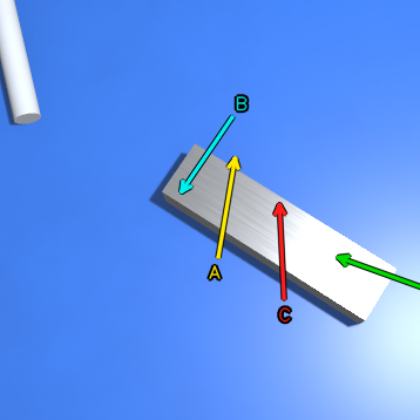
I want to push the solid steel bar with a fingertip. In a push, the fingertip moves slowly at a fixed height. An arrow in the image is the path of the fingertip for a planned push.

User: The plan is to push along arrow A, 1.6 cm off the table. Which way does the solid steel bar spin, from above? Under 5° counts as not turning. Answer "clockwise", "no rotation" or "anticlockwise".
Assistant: clockwise
